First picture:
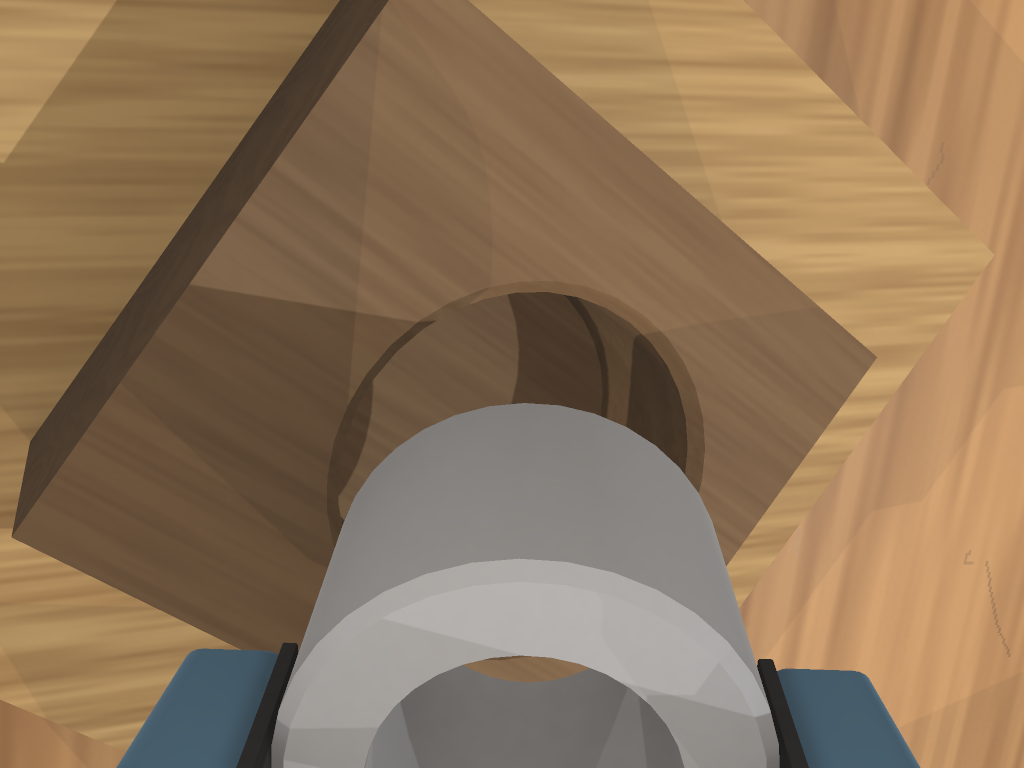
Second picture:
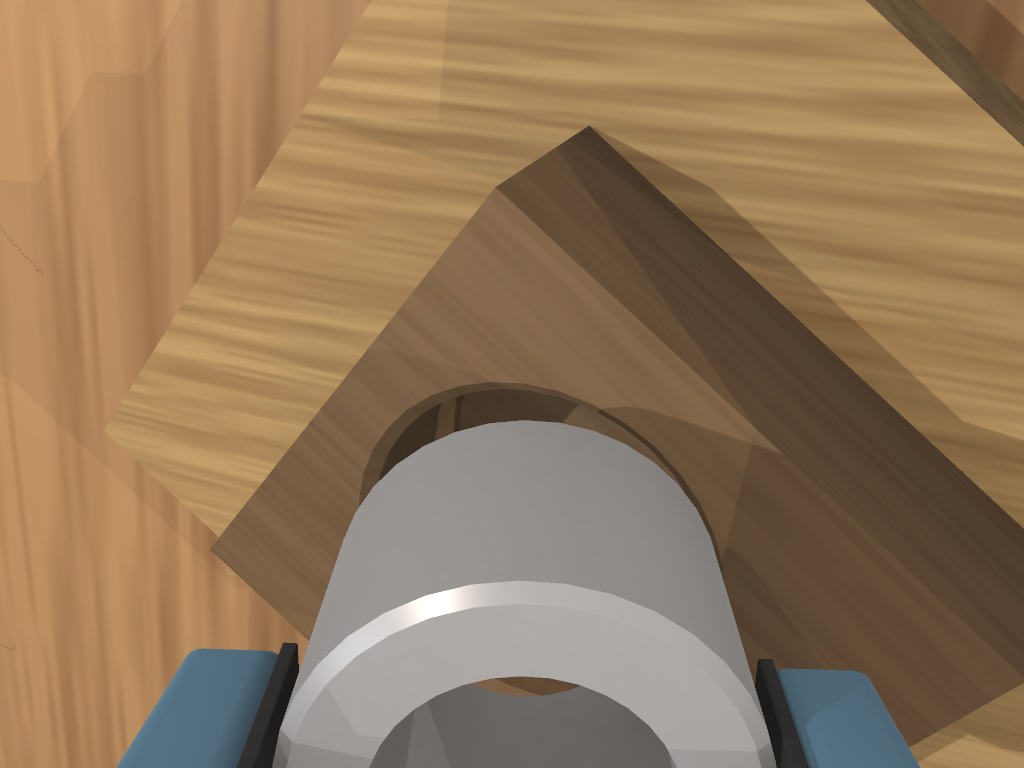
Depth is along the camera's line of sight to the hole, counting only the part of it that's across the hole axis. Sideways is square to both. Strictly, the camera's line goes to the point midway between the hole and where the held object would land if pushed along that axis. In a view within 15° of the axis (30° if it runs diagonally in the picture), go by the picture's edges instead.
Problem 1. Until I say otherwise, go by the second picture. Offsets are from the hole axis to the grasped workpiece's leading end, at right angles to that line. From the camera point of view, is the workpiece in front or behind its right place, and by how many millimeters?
In front, 6.0 mm

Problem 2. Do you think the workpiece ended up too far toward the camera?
Yes

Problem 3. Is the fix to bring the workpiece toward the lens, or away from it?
Away from the lens, 6.0 mm.

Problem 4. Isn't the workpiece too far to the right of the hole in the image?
Yes

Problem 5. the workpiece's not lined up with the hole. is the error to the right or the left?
to the right

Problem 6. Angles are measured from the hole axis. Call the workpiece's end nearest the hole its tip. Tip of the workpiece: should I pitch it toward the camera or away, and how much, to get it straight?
Toward, 14°

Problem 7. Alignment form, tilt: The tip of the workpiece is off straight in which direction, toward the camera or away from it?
The tip is off straight by 14° away from the camera.

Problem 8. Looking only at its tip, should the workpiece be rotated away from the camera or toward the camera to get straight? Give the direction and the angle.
Toward the camera, 14°

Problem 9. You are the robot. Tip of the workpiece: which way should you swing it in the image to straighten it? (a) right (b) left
a
